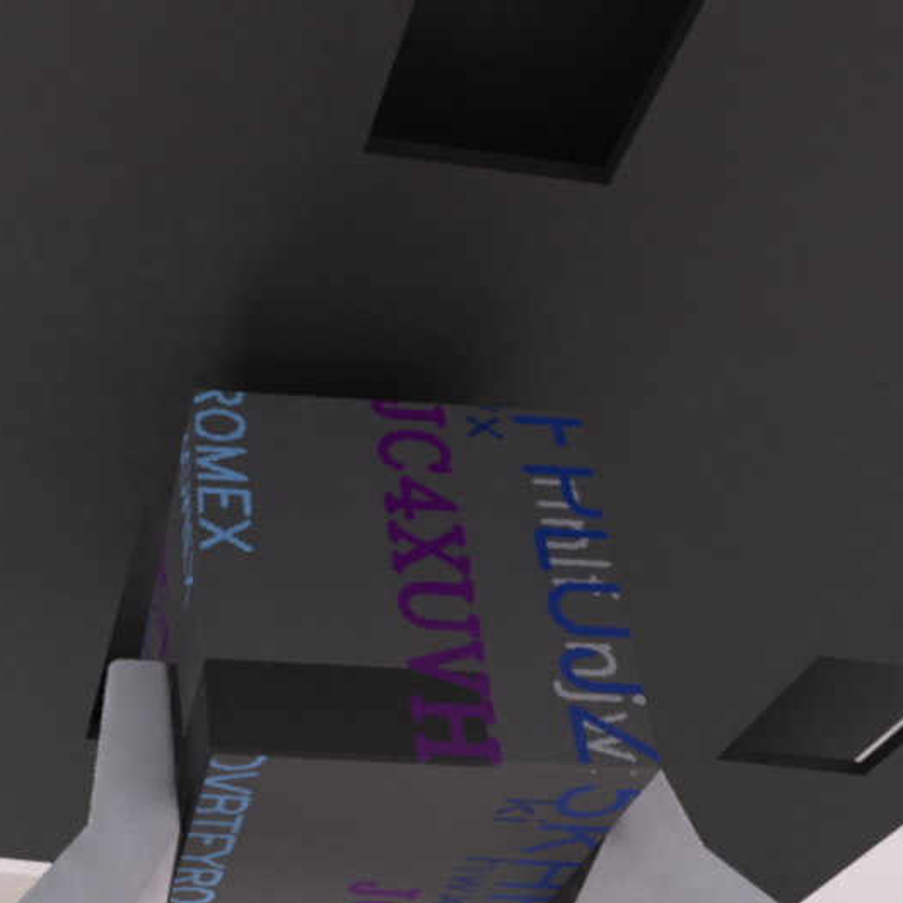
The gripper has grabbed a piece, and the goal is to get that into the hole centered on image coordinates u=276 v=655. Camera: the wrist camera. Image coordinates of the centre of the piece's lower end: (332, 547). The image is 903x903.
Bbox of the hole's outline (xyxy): [85, 506, 515, 771]
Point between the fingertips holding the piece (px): (347, 740)
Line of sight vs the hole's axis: 56.4 degrees
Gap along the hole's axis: 6.2 mm
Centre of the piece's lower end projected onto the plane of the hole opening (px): (330, 499)
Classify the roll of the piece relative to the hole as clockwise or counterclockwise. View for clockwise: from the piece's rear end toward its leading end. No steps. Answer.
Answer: Counterclockwise
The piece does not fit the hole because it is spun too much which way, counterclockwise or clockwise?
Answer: counterclockwise
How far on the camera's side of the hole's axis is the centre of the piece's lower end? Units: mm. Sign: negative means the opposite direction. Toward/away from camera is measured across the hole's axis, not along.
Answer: 28.2
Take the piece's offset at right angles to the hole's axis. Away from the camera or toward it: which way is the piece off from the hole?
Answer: toward
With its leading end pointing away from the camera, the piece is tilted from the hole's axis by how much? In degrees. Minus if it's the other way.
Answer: -0.7
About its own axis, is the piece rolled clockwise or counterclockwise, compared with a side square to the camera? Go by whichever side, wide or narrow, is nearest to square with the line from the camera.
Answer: Clockwise
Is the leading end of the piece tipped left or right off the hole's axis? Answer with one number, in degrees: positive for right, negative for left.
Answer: -2.3
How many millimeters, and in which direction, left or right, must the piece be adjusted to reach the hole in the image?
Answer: 6.4 mm, left
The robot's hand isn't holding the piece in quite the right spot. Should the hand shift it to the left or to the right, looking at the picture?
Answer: It should shift it to the left.
